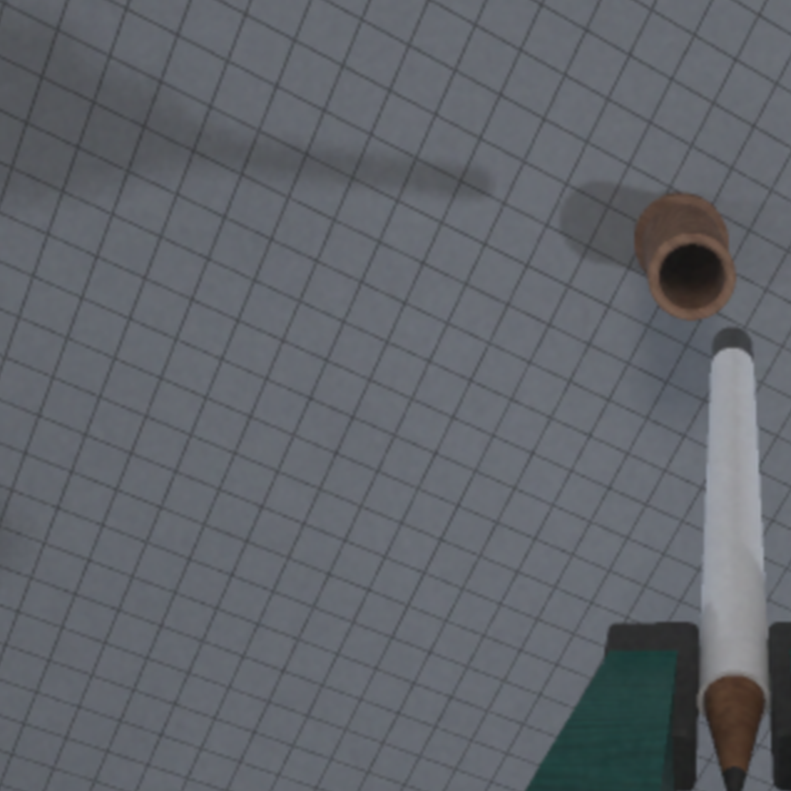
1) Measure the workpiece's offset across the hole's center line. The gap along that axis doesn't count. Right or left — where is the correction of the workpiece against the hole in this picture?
Left
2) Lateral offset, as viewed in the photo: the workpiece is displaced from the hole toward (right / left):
Right
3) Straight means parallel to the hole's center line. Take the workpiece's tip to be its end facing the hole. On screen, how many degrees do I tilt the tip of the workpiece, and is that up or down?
2°, down
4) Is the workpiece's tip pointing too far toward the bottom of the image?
No
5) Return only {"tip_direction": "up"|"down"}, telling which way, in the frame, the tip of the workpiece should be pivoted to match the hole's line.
{"tip_direction": "down"}
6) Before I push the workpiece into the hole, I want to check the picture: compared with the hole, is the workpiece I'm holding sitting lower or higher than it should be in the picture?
higher
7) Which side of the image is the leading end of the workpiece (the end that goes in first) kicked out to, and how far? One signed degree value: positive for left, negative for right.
-6°
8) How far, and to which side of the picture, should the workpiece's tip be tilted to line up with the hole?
6° to the left
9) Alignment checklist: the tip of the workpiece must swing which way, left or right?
left
